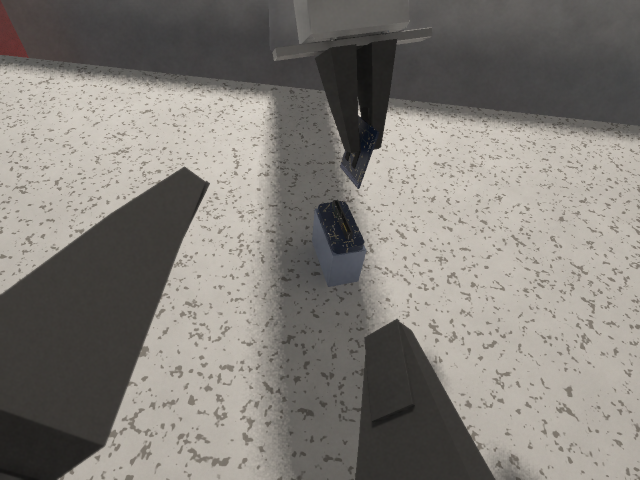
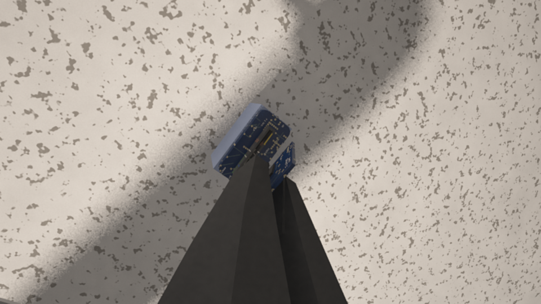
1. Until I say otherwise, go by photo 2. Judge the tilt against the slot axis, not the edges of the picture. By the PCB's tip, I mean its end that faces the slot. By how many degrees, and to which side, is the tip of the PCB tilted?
19° to the right
